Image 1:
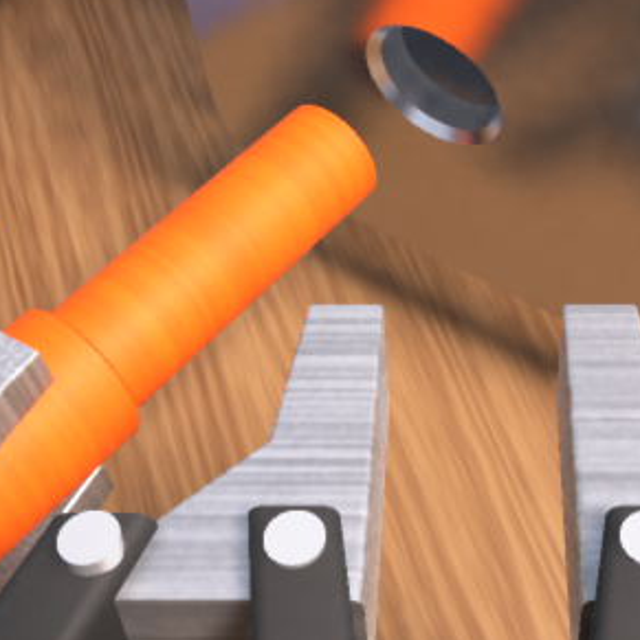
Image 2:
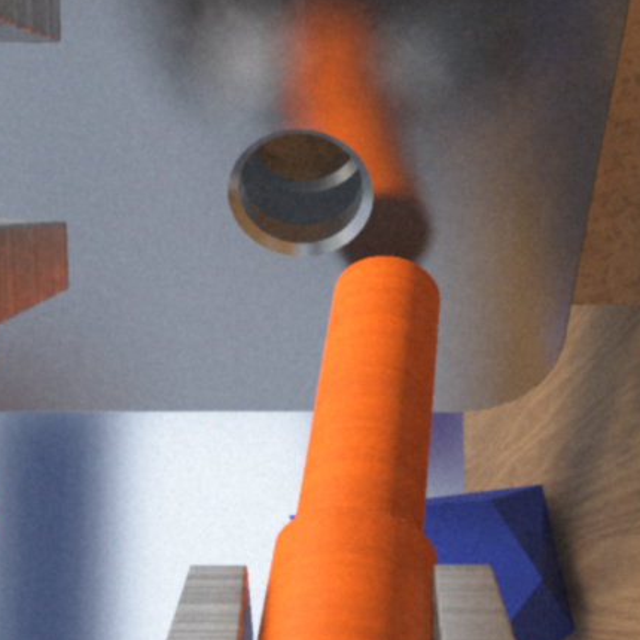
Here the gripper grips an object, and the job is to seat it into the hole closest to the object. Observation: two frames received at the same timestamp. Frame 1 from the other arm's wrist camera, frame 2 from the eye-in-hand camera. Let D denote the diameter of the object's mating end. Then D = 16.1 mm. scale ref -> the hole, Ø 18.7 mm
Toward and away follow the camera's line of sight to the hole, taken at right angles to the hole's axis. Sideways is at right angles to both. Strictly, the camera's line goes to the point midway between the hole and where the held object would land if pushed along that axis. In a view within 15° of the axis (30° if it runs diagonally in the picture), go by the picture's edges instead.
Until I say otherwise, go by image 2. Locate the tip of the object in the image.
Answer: (387, 297)
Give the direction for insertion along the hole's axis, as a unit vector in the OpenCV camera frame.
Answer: [0.00, -0.69, 0.72]
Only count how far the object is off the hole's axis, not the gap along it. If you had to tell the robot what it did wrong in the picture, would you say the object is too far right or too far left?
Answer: I'd say it's too far right.
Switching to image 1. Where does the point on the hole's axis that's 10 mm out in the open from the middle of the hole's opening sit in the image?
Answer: (392, 136)
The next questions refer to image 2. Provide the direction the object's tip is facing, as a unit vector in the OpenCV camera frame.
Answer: [0.11, -0.75, 0.65]
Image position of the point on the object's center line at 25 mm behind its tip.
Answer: (372, 420)
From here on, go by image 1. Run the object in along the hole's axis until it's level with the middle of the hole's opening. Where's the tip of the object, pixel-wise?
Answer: (364, 113)
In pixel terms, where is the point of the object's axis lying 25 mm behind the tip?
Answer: (208, 260)
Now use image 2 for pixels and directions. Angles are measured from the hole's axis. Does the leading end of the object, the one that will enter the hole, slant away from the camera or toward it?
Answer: toward
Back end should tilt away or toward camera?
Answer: toward
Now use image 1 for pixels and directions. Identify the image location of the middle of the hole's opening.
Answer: (432, 86)
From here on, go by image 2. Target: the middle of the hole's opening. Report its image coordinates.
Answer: (300, 195)
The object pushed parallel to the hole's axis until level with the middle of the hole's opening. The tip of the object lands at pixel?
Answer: (385, 266)
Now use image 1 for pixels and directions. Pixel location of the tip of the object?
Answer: (331, 151)
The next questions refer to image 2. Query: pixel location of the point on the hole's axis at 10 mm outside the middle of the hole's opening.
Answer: (298, 233)
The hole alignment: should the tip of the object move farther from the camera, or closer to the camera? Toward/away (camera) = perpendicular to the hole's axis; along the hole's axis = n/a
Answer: closer
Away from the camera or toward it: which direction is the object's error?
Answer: Away from the camera.
